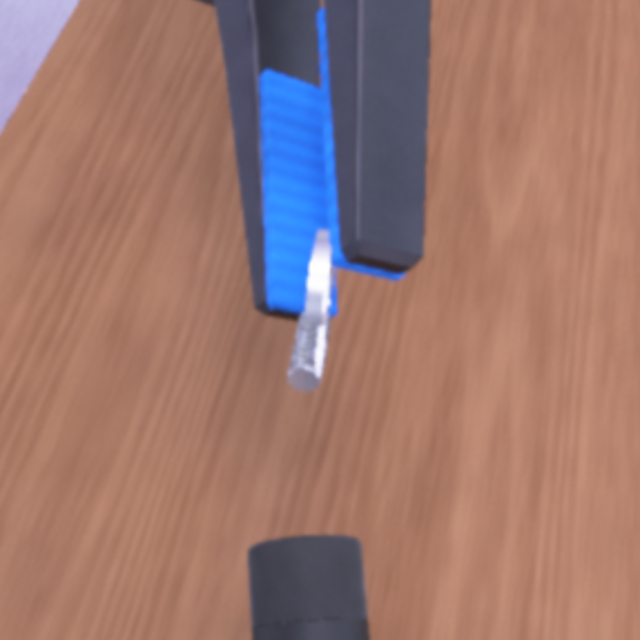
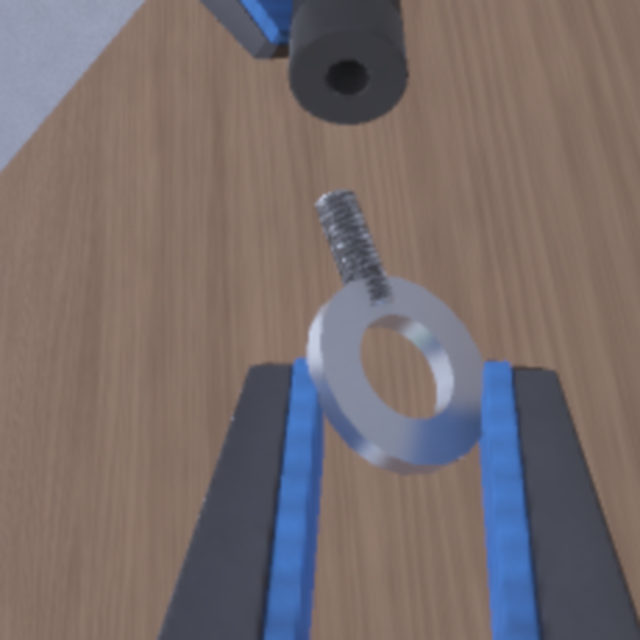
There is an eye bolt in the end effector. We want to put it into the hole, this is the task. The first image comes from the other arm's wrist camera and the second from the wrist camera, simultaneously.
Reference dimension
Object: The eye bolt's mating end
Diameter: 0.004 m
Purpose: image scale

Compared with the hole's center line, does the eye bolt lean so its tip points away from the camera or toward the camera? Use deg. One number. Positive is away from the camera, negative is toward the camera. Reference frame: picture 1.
-30
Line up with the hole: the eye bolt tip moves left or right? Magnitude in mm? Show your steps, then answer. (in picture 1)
Tip at [303, 380], hole at [304, 544]
Gap along the axis ≈ 18.8 mm
Pushed straight in, it lands at [315, 541]
Its miss has a component of 11.6 px right
Scale that way ≈ 9.06 px/mm
Offset = 11.6 / 9.06 = 1.3 mm
=> left, 1.3 mm
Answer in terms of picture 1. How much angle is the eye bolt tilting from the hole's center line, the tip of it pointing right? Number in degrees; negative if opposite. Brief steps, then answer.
Tip at [303, 380]
20 mm back along its center line: [323, 279]
If it were straight, that would be at [292, 225]
The difference has a component of 28.1 px right
At about 7.9 px/mm, that's 28.1 / 7.9 = 3.6 mm
Its rear end leans asin(3.6 / 20) = 10° that way, so its tip points left
=> -10
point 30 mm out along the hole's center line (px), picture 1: [286, 295]
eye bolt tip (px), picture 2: [334, 199]
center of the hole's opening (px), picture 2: [348, 78]
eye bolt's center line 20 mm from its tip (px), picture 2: [414, 412]
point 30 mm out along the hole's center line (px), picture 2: [353, 281]
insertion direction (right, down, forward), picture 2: [-0.02, -0.53, 0.85]
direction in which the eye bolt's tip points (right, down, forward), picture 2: [-0.33, -0.80, 0.51]
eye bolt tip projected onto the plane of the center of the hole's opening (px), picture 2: [334, 83]
